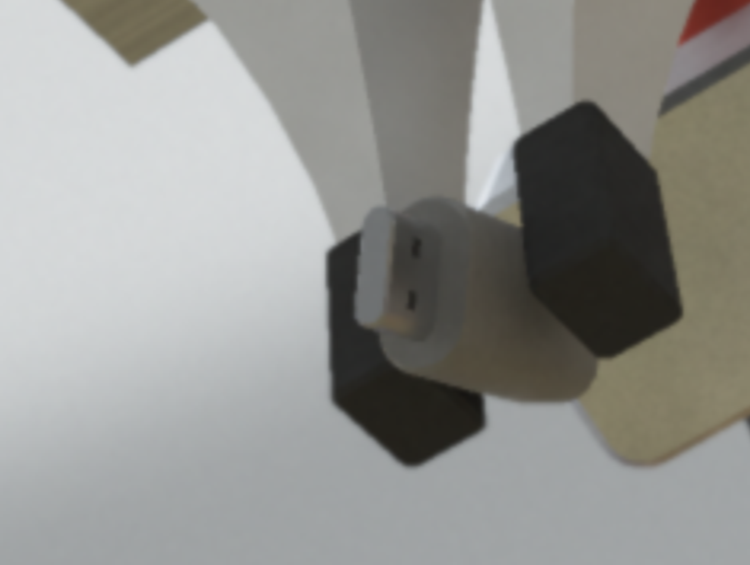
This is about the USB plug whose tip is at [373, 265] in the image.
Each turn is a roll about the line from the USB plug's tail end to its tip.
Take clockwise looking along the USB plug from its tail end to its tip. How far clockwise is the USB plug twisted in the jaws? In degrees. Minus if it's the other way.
-28
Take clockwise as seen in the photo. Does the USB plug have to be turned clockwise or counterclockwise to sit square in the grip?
counterclockwise
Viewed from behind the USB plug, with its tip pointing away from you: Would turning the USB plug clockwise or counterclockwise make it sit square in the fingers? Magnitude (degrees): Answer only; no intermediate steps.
clockwise, 28 deg
